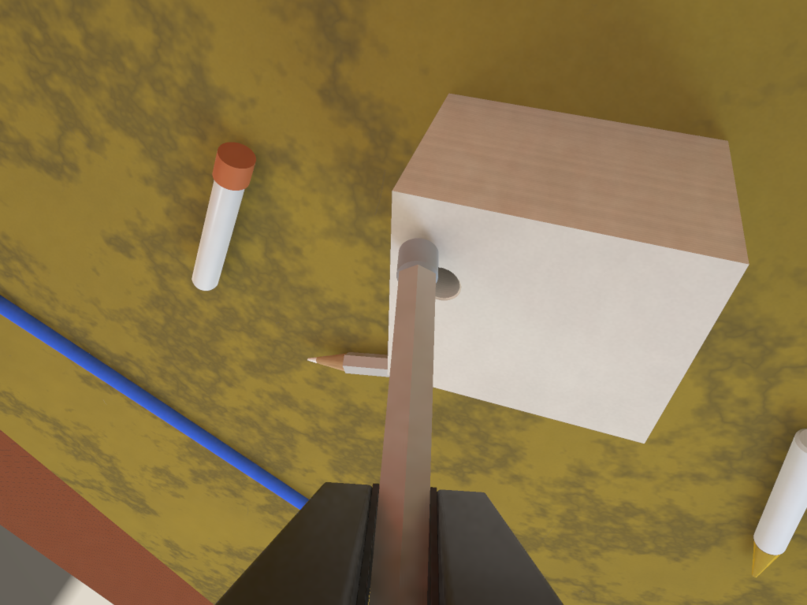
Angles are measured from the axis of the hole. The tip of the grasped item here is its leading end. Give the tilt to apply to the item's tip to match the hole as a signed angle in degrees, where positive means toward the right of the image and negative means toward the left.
+14.0°
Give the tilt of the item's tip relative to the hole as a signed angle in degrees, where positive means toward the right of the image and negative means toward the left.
-14.0°
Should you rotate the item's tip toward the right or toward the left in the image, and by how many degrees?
Toward the right, 14.0°
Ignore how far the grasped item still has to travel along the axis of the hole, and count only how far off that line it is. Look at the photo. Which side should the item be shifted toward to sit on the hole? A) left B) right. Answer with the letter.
B
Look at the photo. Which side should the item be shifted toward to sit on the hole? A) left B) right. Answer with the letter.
B
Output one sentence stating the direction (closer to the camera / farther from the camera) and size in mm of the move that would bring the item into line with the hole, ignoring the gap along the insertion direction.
Move it 7 mm farther from the camera.
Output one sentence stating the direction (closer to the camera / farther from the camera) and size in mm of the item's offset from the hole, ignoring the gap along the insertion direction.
The item is 7 mm closer to the camera.
